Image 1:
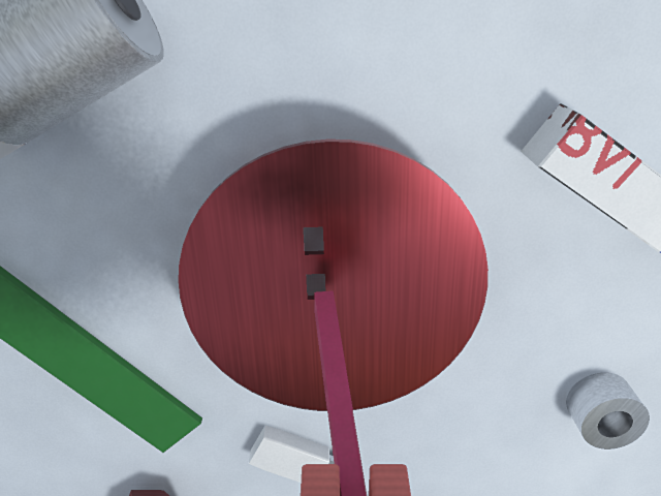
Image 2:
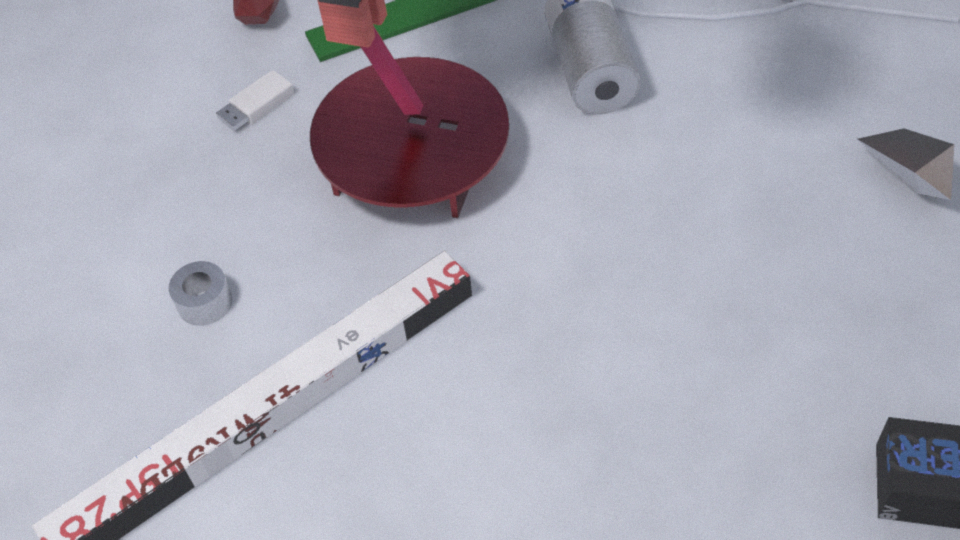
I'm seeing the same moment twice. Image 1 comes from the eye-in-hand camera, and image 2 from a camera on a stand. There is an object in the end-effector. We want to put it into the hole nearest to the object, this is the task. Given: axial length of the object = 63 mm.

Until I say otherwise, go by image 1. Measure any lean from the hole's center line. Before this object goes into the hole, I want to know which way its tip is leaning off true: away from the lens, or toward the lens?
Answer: Toward the lens
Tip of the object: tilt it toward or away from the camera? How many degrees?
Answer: Away, 17°
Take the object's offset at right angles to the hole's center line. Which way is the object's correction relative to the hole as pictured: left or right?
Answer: Left
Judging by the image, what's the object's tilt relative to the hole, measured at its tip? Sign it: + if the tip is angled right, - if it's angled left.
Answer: -7°
